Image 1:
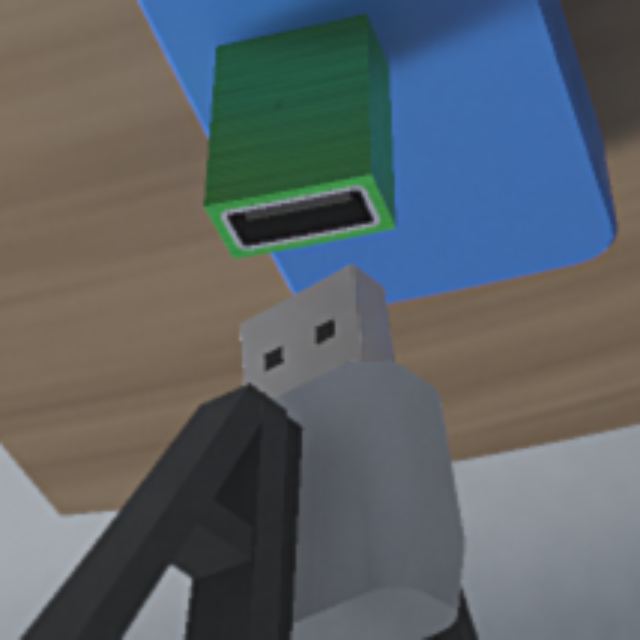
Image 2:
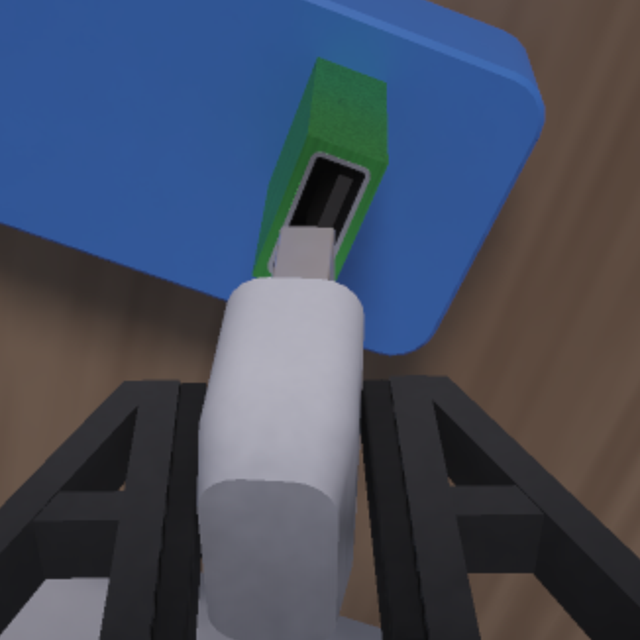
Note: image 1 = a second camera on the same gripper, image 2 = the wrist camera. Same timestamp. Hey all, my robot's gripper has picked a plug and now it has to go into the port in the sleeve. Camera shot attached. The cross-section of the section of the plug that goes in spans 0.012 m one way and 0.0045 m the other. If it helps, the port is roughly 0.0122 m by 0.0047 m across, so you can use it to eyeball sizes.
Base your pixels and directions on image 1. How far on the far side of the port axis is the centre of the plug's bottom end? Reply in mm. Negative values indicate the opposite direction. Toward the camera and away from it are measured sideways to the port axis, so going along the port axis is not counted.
0
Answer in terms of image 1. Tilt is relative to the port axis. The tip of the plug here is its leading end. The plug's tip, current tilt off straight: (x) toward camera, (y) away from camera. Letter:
y
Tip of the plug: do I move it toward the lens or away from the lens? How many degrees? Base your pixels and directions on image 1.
Toward the lens, 2°
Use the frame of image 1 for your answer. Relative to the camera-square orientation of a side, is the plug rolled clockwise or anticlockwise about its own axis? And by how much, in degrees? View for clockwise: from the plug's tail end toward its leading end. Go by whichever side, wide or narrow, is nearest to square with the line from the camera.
anticlockwise, 35 deg
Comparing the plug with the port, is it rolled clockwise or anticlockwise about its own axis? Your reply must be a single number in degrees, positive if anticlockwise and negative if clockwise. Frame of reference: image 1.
21
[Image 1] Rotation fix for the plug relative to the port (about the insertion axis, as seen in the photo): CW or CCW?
CW
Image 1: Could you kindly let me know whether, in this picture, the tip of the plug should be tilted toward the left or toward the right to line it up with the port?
The tip should be tilted toward the right.
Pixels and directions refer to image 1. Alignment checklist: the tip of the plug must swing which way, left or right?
right
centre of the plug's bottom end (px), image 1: [311, 305]
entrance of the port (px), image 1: [300, 218]
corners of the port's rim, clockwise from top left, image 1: [225, 214], [359, 188], [375, 221], [243, 246]
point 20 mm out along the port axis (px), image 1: [298, 402]
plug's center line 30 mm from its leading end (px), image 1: [344, 612]
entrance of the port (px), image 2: [317, 222]
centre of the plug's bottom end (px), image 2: [308, 286]
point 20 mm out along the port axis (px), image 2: [306, 337]
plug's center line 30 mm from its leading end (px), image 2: [273, 544]
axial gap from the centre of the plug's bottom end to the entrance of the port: 10 mm
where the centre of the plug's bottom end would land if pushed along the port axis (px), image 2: [313, 232]
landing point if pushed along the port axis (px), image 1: [312, 216]
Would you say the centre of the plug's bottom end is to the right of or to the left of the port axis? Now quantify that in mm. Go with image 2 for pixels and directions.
0 mm
